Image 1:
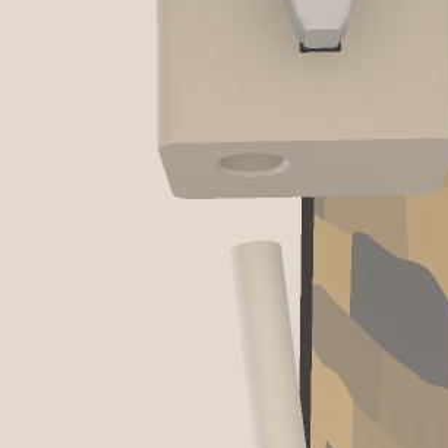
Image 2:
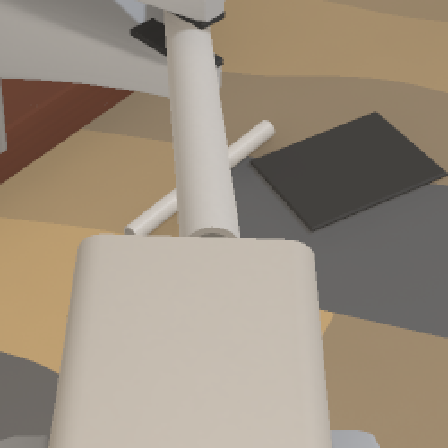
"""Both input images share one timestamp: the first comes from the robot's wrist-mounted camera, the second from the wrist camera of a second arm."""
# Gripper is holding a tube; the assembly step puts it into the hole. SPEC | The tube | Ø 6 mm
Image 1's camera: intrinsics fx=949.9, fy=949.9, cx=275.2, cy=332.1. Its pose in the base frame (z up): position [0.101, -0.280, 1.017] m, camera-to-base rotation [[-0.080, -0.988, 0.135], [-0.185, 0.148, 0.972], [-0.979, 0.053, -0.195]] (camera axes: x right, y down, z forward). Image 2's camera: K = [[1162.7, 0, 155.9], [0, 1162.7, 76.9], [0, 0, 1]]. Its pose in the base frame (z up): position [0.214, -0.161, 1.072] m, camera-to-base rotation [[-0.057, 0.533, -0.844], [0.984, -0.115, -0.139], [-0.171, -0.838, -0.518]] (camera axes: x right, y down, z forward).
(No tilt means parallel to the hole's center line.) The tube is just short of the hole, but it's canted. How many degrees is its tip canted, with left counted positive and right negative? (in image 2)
-4.2°
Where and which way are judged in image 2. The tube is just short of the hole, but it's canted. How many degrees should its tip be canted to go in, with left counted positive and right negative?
+4.2°
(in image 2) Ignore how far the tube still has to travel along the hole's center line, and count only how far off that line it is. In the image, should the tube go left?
Yes
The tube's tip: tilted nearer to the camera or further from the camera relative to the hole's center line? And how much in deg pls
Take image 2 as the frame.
Nearer, 5.4°
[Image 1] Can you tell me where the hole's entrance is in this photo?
[252, 165]
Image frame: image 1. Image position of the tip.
[255, 249]
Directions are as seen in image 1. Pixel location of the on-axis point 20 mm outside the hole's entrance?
[256, 339]
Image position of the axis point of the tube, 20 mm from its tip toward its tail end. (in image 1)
[275, 418]
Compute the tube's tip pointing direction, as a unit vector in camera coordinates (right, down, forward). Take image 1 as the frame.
[-0.12, -0.97, 0.22]
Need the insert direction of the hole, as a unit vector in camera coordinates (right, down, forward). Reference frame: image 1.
[-0.02, -0.99, 0.15]
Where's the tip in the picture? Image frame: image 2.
[211, 251]
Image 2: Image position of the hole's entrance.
[166, 316]
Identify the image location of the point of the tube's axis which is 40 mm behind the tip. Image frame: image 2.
[190, 54]
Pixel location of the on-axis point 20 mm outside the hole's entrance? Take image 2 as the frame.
[173, 175]
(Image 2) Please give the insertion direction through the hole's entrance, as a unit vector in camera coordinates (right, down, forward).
[-0.05, 0.58, -0.81]
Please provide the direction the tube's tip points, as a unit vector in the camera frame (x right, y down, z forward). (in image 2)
[0.03, 0.50, -0.86]
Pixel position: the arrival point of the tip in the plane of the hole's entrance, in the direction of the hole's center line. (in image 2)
[210, 318]
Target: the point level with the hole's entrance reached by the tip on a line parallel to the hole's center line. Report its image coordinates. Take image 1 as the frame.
[253, 176]
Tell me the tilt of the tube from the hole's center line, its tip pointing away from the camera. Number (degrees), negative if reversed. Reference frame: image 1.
4.3
